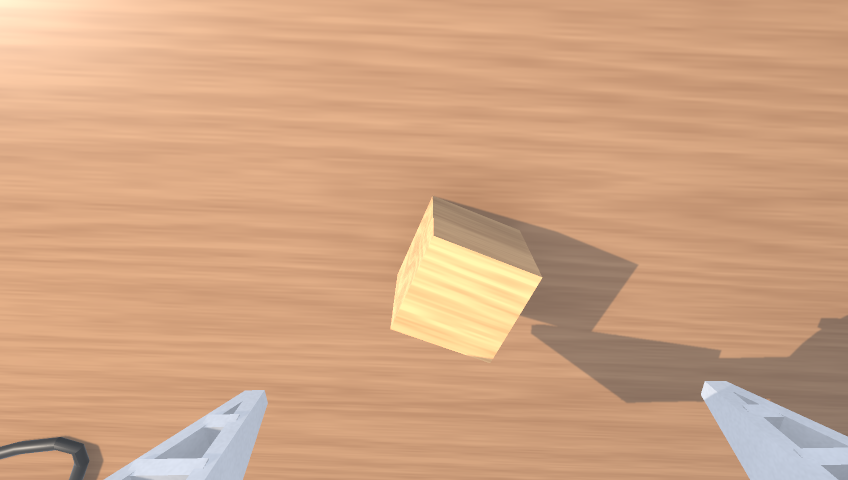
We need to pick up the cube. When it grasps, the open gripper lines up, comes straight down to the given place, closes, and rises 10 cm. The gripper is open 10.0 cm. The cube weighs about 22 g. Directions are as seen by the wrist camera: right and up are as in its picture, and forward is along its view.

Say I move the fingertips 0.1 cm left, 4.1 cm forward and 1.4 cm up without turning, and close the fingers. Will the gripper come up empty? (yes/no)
no

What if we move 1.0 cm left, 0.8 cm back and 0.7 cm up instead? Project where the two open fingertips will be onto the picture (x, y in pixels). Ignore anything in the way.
(205, 377) and (680, 367)

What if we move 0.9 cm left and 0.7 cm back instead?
(211, 409) and (682, 400)
